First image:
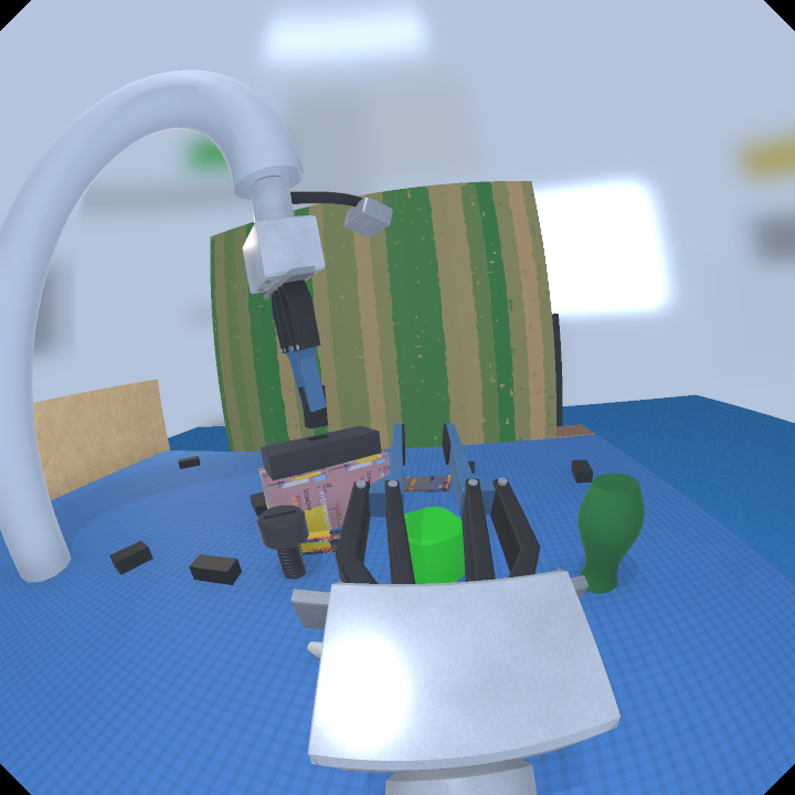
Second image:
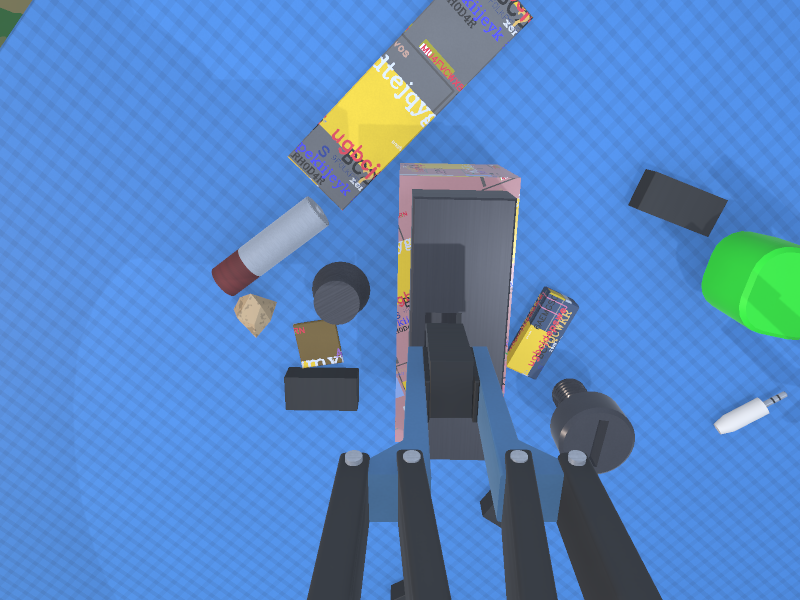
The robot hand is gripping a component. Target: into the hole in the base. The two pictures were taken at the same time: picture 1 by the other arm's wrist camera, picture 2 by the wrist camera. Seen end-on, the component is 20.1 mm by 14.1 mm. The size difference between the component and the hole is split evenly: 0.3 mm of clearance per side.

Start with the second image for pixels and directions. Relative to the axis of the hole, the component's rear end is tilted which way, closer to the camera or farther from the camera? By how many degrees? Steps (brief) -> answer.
If it were straight, the component would be seen about 22° from end-on
It's seen about 20° from end-on
Its rear end leans 22 - 20 = 2° closer to the camera, so its tip points farther from the camera
So: Closer, 2°
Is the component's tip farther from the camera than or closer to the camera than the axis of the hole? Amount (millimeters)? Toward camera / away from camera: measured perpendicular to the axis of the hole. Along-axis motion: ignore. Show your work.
The second image: tip at (443,347), hole at (442,336)
The first image: tip at (316,426), hole at (318,437)
Let g be the gap along the axis, d the offset away from the second image's camera, and s the offset to the right in the second image
s ≈ -0.2 mm
In the second image it looks 4.2 mm out along the axis: 0.37 g + 0.93 d = 4.2
In the first image it looks 11.8 mm out along the axis: 0.97 g - 0.12 d - 0.2 s = 11.8
Solving: g = 12.1 mm, d = -0.3 mm
So: Closer, 0.3 mm
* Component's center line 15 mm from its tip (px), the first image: (315,411)
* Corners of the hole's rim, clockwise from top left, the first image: (306,438), (324,434), (330,437), (310,441)
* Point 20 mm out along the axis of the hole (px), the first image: (315,418)
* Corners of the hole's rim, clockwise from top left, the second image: (425,312), (461,313), (459,360), (423,359)
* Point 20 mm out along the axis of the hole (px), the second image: (445,355)
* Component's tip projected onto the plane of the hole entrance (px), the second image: (442,336)
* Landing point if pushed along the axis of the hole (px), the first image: (318,437)
